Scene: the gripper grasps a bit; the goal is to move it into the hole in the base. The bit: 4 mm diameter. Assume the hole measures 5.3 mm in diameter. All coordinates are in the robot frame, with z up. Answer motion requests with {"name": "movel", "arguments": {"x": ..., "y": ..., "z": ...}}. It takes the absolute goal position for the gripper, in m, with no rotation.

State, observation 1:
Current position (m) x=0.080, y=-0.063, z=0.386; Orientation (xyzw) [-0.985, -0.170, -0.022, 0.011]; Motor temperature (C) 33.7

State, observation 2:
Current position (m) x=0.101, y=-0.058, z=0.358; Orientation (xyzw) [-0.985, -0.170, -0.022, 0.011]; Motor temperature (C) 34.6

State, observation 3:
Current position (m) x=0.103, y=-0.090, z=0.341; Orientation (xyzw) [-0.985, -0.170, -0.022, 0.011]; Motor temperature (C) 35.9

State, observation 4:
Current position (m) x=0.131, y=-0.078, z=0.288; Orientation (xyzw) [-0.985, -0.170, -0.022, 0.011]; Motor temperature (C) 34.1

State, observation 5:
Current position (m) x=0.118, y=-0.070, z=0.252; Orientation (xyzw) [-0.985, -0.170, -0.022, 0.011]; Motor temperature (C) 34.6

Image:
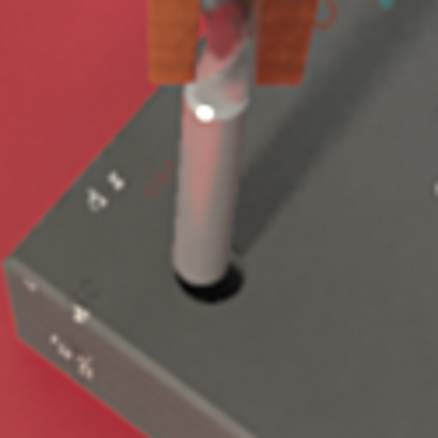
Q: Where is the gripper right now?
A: x=0.118, y=-0.070, z=0.252
